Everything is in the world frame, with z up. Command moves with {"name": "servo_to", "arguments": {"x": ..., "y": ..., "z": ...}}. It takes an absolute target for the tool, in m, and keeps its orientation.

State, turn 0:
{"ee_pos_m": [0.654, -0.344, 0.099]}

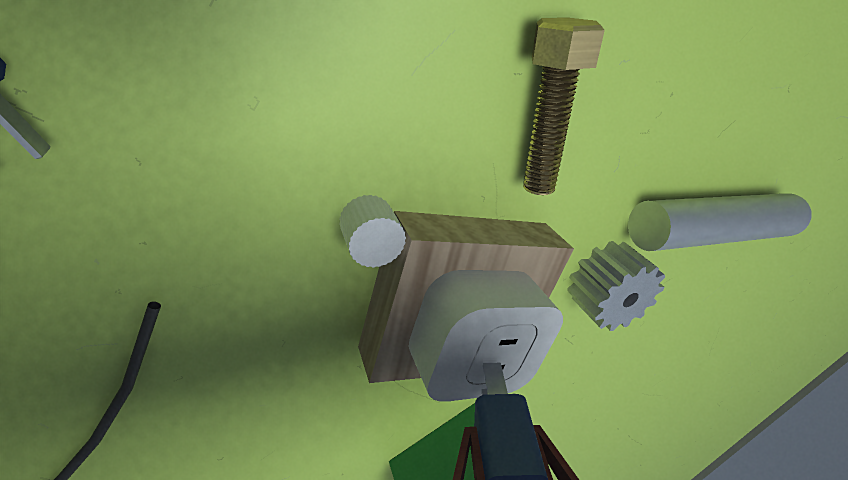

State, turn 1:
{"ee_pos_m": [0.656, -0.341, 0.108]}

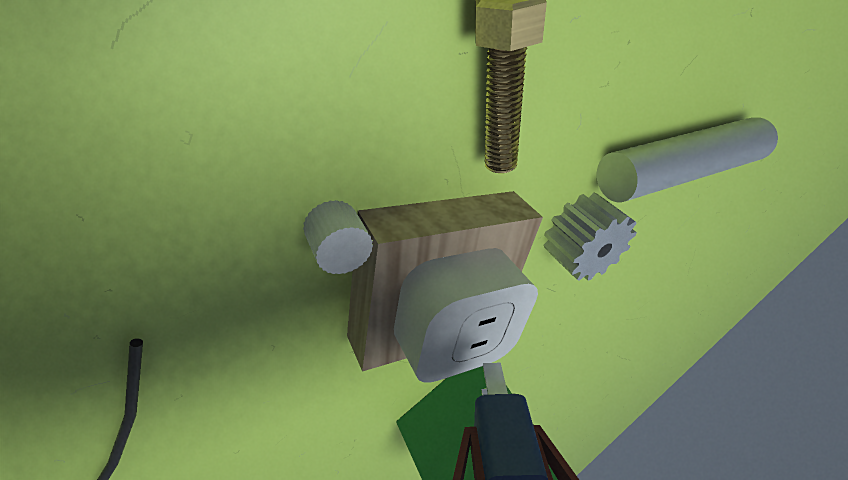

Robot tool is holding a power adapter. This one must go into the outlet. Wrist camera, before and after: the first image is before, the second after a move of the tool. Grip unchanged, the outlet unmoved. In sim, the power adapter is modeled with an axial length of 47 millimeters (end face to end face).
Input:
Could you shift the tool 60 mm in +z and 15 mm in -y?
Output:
{"name": "servo_to", "arguments": {"x": 0.656, "y": -0.356, "z": 0.168}}
